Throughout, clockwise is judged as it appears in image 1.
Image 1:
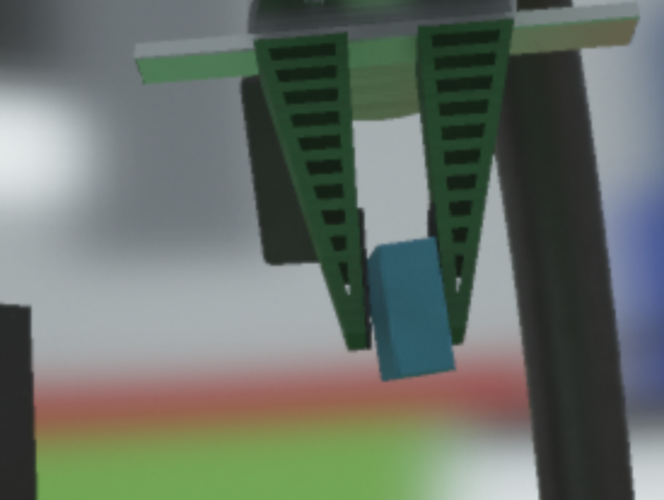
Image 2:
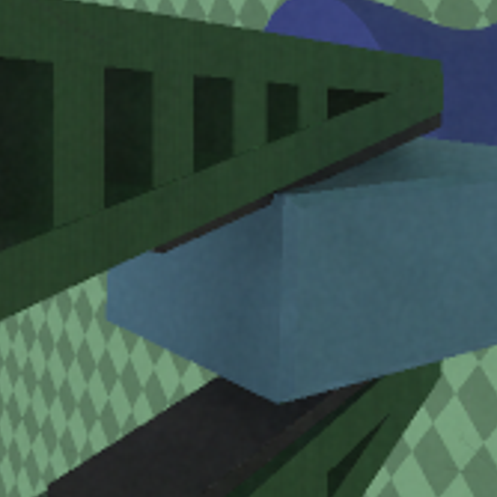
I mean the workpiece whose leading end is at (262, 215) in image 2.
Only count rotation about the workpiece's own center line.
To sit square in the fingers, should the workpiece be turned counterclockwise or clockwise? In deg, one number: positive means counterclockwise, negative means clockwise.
-6
